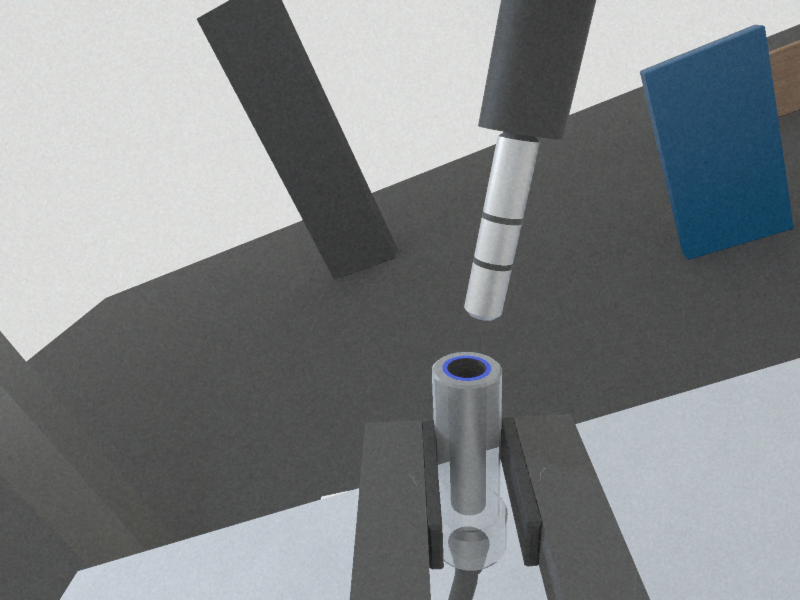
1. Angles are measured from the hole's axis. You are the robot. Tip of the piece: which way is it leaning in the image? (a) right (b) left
b
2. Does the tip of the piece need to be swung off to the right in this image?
Yes.
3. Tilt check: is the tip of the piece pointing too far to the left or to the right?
left
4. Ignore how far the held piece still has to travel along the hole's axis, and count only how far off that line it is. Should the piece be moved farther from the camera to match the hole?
No
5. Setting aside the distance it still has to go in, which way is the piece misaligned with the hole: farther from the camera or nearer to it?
Farther
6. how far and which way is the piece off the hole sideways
2.6 mm right
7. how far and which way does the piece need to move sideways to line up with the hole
2.6 mm left
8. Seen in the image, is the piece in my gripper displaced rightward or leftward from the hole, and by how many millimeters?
Rightward, 2.6 mm
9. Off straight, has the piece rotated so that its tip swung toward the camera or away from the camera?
Toward the camera
